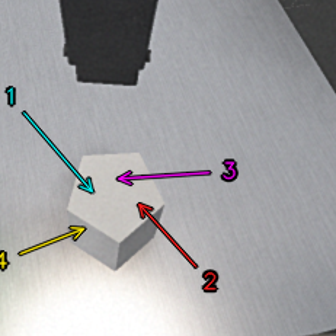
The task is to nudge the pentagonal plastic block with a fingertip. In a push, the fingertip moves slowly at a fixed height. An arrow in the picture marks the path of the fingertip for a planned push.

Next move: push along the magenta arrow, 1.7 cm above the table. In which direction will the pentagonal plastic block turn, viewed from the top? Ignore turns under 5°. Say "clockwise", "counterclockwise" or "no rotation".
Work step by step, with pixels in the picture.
The push goes from [209, 172] to [119, 178].
In the picture, it goes mostly left.
The center of mass is at [112, 210].
The push's line passes above the center of mass.
Pushing left, above the center of mass, turns it counterclockwise.
Answer: counterclockwise
